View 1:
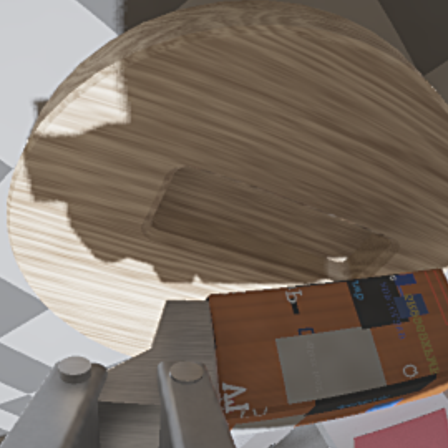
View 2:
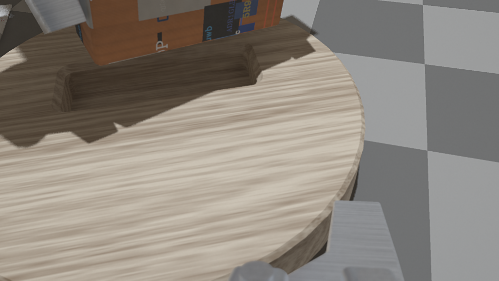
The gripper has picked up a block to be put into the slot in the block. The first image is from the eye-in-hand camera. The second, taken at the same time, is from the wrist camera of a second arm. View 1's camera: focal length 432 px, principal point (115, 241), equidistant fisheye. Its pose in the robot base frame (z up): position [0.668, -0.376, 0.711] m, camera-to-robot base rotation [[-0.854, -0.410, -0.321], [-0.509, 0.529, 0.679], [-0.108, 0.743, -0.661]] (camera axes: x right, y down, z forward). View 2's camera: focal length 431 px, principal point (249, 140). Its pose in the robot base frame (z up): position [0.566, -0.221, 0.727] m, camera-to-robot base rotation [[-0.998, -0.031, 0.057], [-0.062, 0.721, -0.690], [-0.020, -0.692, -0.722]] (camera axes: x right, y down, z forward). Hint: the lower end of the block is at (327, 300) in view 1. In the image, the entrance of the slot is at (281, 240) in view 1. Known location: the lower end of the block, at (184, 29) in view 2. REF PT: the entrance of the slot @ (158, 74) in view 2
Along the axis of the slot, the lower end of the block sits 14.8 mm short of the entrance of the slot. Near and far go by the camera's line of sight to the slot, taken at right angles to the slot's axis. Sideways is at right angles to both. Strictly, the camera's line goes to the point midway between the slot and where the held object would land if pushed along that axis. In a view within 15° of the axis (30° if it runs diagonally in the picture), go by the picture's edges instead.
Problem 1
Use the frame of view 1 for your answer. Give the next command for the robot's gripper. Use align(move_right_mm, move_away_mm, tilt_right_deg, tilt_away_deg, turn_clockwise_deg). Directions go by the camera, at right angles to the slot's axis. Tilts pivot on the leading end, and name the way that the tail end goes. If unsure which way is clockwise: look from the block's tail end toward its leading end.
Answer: align(-7.7, -6.7, -5, -7, 21)
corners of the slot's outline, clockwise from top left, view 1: (179, 169), (396, 246), (349, 291), (146, 233)
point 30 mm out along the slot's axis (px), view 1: (299, 354)
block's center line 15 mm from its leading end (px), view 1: (344, 361)
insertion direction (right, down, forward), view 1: [0.11, -0.74, 0.66]
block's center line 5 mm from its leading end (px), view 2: (184, 14)
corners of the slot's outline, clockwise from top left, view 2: (63, 68), (245, 44), (258, 80), (57, 109)
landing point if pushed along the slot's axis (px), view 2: (190, 69)
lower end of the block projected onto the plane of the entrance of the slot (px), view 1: (315, 250)
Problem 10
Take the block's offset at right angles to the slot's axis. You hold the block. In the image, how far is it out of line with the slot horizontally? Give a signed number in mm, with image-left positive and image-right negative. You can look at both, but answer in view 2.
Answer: -10 mm
